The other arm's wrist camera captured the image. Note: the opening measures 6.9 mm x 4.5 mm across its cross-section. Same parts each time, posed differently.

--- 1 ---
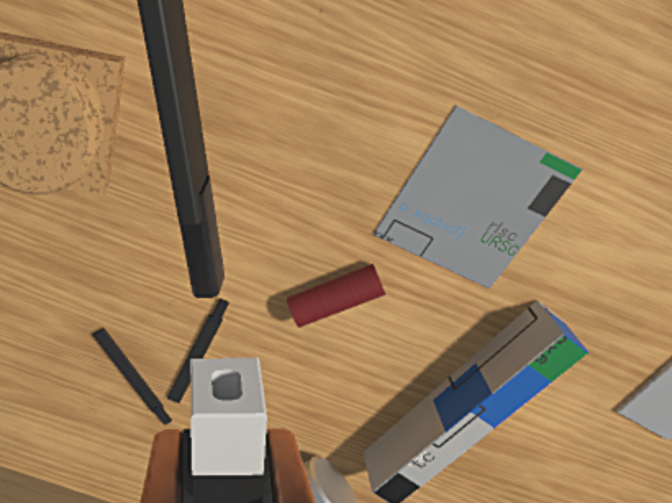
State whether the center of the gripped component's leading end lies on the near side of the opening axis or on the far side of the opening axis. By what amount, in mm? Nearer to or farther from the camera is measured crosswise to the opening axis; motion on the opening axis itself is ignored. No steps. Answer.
near side, 1 mm
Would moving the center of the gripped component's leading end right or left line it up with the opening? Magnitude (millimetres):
right, 3 mm
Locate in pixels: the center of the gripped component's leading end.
(209, 285)
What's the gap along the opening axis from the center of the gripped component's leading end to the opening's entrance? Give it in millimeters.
19 mm

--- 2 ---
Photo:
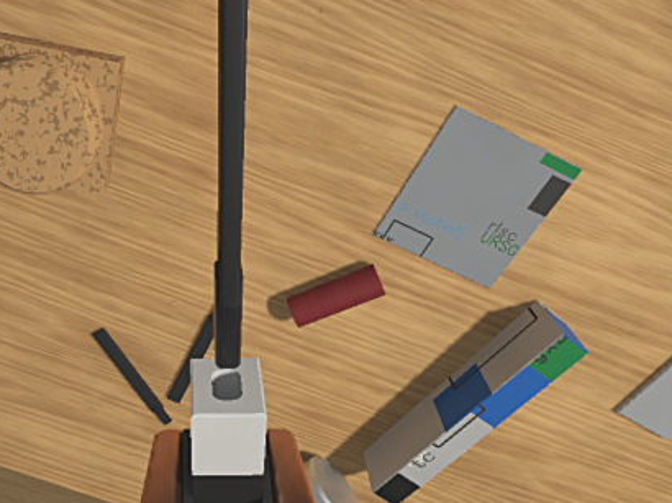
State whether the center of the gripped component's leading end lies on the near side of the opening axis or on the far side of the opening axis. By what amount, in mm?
0 mm
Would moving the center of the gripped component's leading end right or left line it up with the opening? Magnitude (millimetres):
0 mm
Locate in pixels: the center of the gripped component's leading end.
(227, 355)
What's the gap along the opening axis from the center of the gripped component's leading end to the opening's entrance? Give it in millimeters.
6 mm

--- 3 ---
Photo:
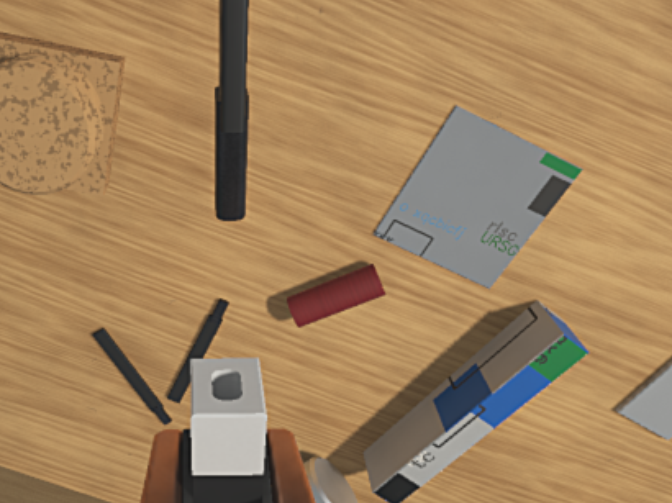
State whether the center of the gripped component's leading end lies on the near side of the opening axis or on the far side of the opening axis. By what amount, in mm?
0 mm
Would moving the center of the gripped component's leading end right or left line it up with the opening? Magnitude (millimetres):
0 mm
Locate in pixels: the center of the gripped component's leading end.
(229, 210)
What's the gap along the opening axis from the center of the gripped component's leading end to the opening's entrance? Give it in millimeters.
29 mm

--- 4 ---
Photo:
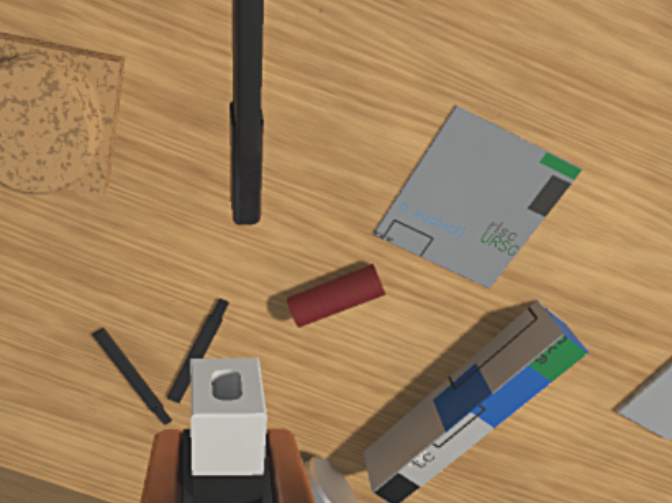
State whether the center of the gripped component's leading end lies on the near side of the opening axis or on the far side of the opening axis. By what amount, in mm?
far side, 4 mm
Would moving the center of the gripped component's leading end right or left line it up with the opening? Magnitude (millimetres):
left, 2 mm
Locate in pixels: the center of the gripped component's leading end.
(245, 210)
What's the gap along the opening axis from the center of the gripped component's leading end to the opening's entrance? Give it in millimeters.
27 mm

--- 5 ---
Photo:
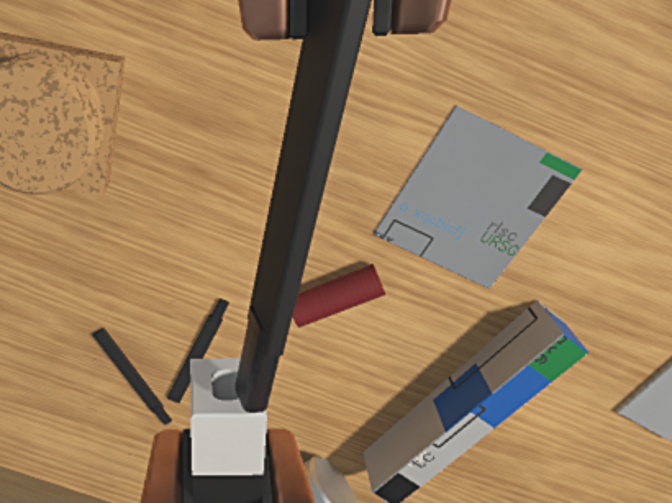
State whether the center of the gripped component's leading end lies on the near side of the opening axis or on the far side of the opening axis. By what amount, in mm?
near side, 5 mm
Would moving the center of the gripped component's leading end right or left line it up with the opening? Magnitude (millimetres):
left, 4 mm
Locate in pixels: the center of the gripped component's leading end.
(250, 398)
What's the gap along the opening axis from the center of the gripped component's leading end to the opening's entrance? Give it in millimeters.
2 mm

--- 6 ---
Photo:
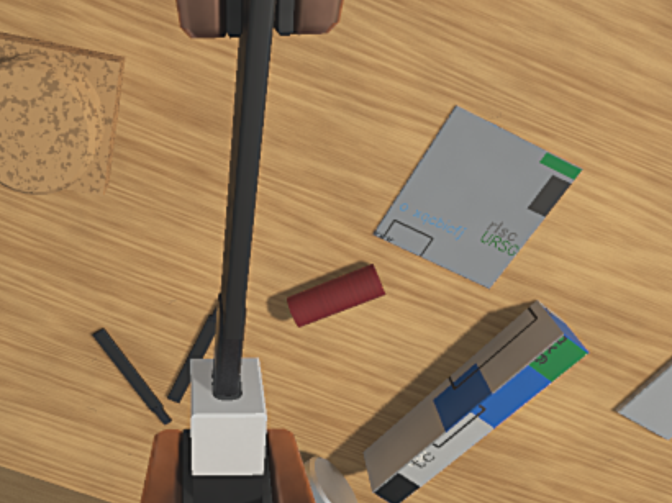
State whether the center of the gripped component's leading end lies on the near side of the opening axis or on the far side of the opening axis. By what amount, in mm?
0 mm
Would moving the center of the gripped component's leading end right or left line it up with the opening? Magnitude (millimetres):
0 mm
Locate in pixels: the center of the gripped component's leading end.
(225, 382)
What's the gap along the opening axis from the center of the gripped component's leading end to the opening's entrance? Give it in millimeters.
0 mm

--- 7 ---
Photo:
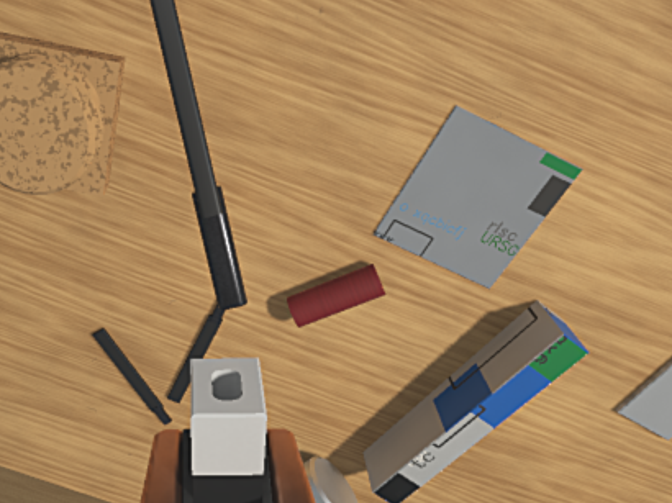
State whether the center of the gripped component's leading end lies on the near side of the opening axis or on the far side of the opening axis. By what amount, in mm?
near side, 6 mm
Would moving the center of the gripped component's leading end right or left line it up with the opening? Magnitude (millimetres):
left, 1 mm
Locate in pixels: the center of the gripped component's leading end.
(232, 303)
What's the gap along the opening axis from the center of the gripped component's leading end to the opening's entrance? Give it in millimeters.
19 mm
